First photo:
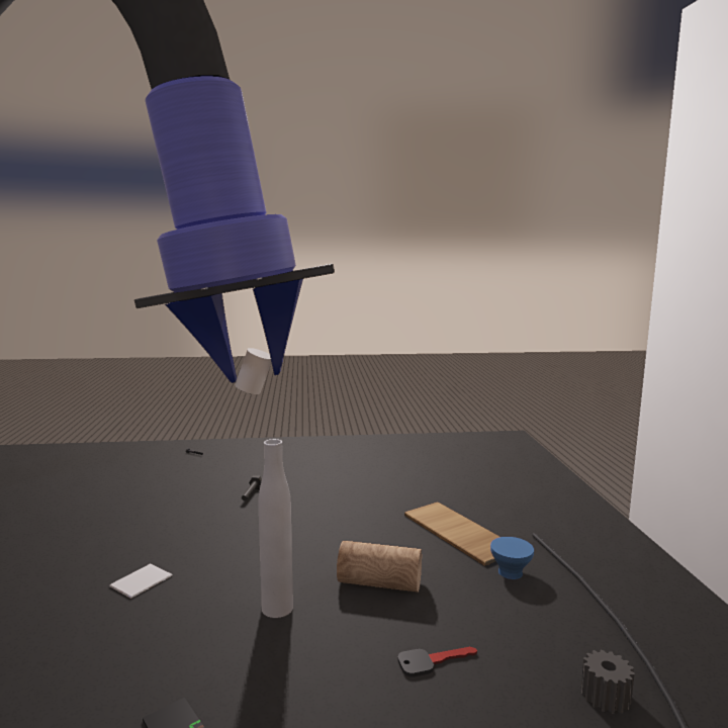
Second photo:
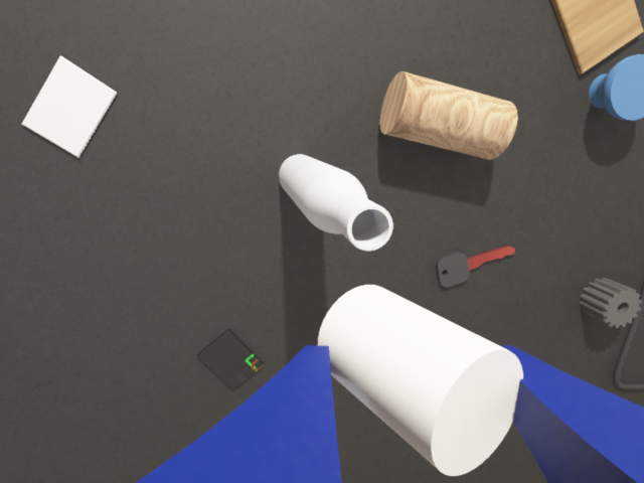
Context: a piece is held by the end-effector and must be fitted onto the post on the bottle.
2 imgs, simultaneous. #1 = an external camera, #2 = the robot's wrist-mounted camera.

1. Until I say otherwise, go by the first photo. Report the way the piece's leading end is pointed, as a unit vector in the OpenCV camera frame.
[-0.37, 0.91, 0.20]
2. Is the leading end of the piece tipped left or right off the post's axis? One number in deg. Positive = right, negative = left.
-21
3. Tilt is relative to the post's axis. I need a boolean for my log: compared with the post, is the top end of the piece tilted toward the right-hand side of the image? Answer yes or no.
yes
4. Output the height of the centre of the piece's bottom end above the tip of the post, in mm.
39.6
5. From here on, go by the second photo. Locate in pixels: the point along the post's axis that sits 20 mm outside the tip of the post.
[398, 249]
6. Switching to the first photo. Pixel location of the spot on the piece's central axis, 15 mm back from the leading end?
[255, 368]
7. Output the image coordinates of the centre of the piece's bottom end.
[247, 388]
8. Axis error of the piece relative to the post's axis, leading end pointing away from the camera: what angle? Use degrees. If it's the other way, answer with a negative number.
+5
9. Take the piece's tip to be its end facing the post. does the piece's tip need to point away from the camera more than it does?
no
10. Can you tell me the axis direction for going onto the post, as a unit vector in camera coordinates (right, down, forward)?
[-0.01, 0.98, 0.20]
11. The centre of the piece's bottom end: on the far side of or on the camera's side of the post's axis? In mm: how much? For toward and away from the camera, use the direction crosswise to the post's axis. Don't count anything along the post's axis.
6.3 mm to the camera's side
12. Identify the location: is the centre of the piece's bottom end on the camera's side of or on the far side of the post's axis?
Camera's side
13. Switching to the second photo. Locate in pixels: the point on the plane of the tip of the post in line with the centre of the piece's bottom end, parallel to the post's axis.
[316, 263]
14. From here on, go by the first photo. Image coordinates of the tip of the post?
[272, 441]
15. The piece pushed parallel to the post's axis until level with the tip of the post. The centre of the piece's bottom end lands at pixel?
[249, 446]
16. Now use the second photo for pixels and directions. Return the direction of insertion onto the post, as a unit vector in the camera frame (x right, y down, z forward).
[-0.18, -0.26, 0.95]
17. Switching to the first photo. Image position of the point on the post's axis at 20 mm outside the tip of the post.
[272, 413]
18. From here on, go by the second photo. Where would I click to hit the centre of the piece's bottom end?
[358, 331]
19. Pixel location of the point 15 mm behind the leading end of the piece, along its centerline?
[421, 373]
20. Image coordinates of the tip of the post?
[370, 228]
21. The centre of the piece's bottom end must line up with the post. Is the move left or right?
Right
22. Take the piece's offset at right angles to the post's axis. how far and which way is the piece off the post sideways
14.4 mm left
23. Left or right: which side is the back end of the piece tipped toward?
Right
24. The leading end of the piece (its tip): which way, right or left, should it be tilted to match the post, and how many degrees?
Right, 21°
